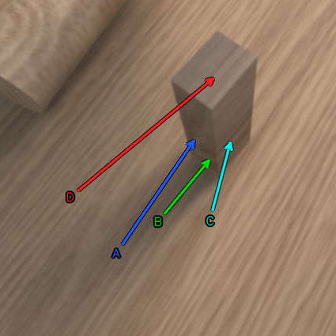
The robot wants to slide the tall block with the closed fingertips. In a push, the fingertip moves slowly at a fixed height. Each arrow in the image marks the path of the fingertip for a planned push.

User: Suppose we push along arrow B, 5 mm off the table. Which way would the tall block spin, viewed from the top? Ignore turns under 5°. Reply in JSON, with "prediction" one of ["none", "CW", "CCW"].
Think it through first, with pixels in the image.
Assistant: The push goes from [164, 213] to [208, 160].
In the image, it goes mostly up.
The center of mass is at [218, 116]. Projected to the push's height, it's at [220, 146].
The push's line passes through the center of mass.
Pushing up, through the center of mass, slides it with almost no turn.
Answer: {"prediction": "none"}
